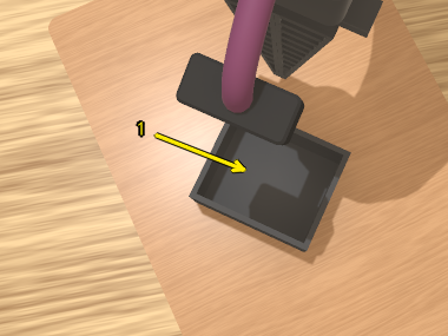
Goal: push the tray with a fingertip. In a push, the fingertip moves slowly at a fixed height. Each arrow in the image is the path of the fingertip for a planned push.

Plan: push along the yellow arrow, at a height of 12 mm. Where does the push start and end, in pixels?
From (156, 135) to (243, 169)

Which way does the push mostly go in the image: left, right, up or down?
right

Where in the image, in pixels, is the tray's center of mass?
(270, 179)

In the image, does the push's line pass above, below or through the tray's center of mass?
Through it

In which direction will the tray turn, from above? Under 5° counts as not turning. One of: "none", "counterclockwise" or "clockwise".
none
